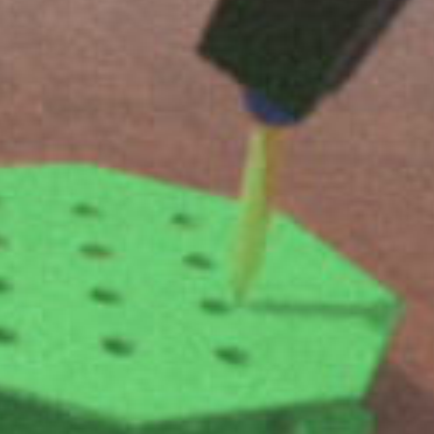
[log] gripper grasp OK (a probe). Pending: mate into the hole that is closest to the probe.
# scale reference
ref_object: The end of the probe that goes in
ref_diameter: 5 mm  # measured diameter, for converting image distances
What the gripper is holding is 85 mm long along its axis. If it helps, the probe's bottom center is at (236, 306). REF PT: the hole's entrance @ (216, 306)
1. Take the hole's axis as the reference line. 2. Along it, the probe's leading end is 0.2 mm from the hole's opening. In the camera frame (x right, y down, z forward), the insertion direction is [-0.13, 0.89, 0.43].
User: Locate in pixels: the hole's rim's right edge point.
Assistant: (235, 310)
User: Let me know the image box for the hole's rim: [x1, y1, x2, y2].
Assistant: [197, 298, 235, 315]
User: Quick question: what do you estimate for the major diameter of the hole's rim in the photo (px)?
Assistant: 38 px
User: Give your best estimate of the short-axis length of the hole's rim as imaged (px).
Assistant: 15 px
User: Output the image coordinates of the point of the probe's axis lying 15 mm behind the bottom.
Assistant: (254, 216)
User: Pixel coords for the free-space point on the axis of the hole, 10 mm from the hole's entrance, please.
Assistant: (228, 246)
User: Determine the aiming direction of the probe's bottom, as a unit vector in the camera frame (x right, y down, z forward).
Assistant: [-0.13, 0.89, 0.44]
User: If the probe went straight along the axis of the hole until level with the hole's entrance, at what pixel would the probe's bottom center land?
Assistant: (236, 306)
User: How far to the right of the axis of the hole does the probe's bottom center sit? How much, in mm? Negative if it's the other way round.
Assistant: 3
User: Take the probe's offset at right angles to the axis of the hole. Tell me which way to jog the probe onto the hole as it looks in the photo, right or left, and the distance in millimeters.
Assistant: Left, 3 millimeters
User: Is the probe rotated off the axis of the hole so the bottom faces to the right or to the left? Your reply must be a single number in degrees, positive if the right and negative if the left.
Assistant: 0.3
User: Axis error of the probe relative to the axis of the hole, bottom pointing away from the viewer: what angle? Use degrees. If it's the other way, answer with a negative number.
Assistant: 0.6
